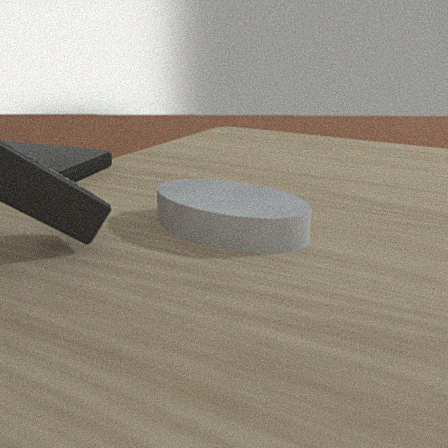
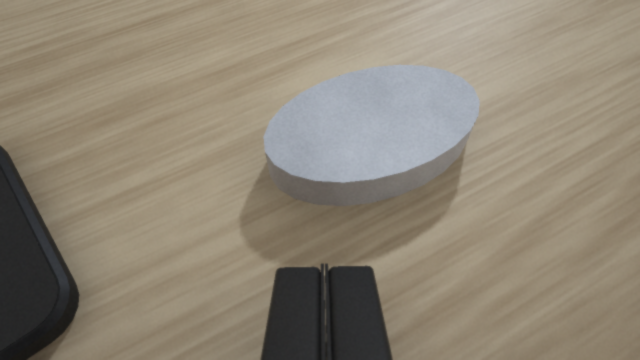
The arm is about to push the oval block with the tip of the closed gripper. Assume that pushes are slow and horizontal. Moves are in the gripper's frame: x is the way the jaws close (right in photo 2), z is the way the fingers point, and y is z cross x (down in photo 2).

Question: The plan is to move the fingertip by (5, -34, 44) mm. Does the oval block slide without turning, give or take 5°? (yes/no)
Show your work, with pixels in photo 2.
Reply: The push goes from (325, 292) to (339, 114).
In photo 2, it goes mostly up.
The center of mass is at (372, 132). Projected to the push's height, it's at (372, 127).
The push's line passes left of the center of mass.
Pushing up, left of the center of mass, turns it clockwise.
Answer: no
